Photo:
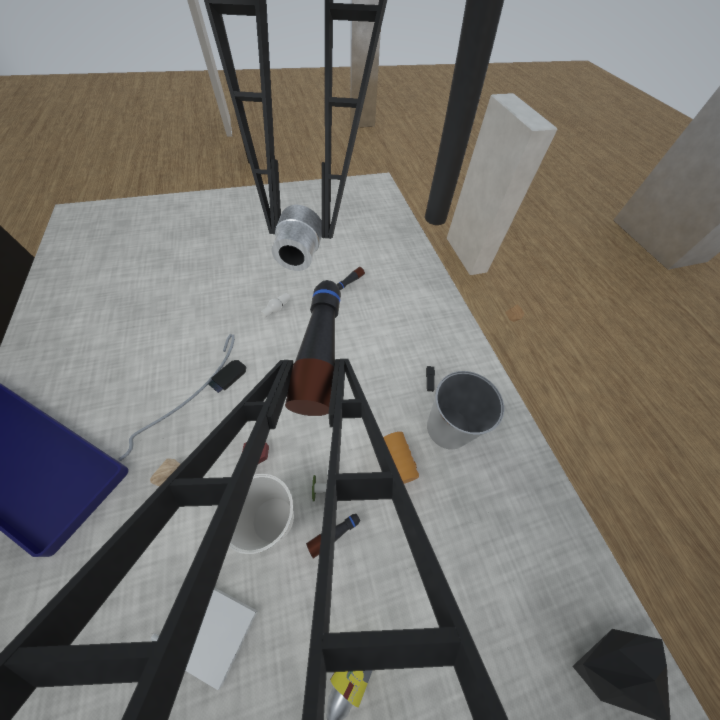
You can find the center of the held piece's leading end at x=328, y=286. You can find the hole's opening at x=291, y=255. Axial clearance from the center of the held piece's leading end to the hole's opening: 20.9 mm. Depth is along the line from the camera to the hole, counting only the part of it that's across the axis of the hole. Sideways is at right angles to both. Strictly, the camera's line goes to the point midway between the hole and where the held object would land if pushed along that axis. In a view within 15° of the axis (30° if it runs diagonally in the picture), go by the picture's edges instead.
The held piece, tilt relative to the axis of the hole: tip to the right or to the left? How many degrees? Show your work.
Tip at x=328, y=286
50 mm back along its center line: x=310, y=391
If it were straight, that would be at x=304, y=390
The difference has a component of 6.1 px to the right
At about 2.84 px/mm, that's 6.1 / 2.84 = 2.1 mm
Its back end leans asin(2.1 / 50) = 2° that way, so its tip points to the left
So: Left, 2 degrees
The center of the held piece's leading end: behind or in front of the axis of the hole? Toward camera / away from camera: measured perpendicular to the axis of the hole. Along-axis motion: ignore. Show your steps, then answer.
Tip at x=328, y=286, hole at x=291, y=255
Gap along the axis ≈ 20.9 mm
Pushed straight in, it lands at x=336, y=253
Its miss has a component of 16.9 px toward the viewer
Scale that way ≈ 1.57 px/mm
Offset = 16.9 / 1.57 = 10.8 mm
So: In front
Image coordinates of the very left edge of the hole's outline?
x=279, y=251
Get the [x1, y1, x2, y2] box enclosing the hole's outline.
[279, 245, 304, 265]
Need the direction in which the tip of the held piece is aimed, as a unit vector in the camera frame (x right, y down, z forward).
[0.06, -0.87, 0.50]
